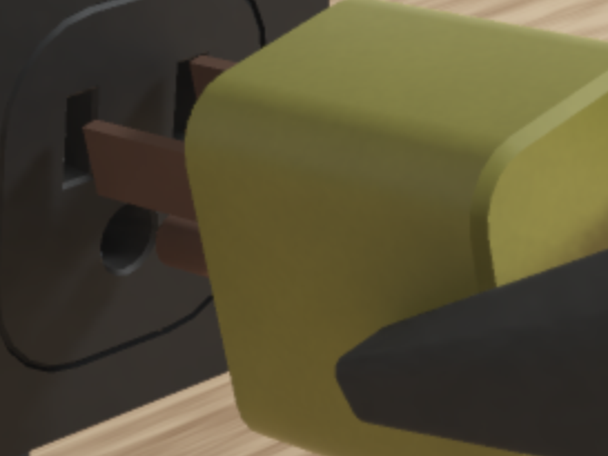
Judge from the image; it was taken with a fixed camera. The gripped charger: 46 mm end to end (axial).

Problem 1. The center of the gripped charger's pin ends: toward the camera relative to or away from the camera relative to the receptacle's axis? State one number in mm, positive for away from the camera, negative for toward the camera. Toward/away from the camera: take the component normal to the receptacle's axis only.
0
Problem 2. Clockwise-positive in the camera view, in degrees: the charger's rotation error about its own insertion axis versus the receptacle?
-11.9°
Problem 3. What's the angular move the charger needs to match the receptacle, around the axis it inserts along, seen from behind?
11.9 degrees clockwise
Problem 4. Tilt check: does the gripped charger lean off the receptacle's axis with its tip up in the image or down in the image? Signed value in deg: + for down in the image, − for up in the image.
6.7
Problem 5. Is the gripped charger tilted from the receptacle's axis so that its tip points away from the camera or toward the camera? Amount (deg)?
Away, 3.9 degrees
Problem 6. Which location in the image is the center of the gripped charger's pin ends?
(158, 177)
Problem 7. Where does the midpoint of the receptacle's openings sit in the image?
(133, 175)
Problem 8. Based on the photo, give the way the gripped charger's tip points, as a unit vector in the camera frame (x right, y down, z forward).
[-0.59, -0.22, 0.77]
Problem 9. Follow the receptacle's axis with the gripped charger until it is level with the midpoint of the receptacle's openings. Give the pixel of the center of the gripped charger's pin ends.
(134, 166)
